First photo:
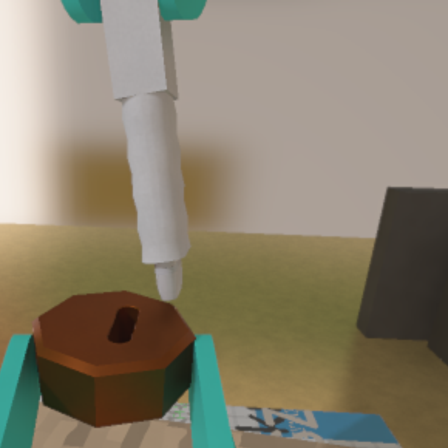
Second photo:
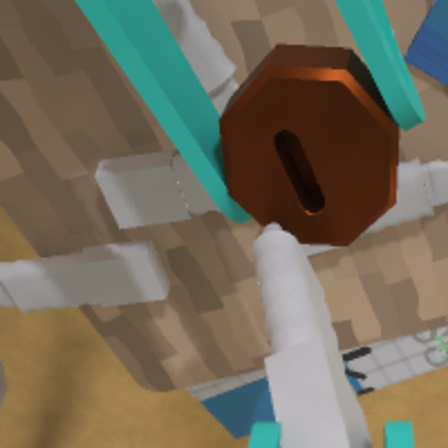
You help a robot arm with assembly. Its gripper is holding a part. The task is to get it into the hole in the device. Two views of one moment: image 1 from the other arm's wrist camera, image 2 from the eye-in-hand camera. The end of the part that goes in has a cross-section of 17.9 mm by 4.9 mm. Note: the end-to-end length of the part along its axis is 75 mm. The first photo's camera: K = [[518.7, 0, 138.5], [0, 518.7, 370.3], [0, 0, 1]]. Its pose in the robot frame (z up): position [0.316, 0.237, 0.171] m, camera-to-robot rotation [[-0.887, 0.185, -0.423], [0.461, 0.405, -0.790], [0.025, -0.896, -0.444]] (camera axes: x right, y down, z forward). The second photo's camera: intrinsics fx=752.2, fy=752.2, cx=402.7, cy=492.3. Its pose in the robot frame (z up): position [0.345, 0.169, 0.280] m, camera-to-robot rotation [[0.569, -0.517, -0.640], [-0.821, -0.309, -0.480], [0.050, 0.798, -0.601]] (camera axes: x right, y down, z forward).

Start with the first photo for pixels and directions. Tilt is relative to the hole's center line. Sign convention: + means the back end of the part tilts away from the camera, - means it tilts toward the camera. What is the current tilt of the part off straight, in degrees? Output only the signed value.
+13

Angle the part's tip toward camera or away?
away

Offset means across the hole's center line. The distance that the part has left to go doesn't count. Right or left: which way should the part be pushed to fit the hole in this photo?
It should be pushed to the left.

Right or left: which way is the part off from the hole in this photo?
It's off to the right.

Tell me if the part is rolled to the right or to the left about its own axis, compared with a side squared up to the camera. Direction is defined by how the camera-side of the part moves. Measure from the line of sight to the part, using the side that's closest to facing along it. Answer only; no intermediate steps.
Left

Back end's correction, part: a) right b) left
a

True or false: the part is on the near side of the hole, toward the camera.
False
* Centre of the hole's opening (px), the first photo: (124, 323)
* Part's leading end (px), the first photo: (172, 293)
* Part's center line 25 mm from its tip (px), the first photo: (160, 192)
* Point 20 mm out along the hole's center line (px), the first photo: (124, 244)
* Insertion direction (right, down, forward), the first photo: [-0.02, 0.82, 0.57]
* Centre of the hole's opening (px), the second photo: (299, 174)
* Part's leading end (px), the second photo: (283, 248)
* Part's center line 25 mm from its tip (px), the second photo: (299, 318)
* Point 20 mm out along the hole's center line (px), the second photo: (288, 216)
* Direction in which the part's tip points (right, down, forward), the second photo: [-0.24, -0.78, 0.58]
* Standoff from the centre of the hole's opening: 3 mm
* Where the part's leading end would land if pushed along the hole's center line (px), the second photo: (284, 243)
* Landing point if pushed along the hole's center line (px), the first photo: (171, 302)

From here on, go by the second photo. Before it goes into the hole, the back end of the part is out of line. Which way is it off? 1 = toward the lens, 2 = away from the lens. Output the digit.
2

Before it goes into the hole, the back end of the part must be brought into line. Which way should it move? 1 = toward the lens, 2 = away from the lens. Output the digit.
1
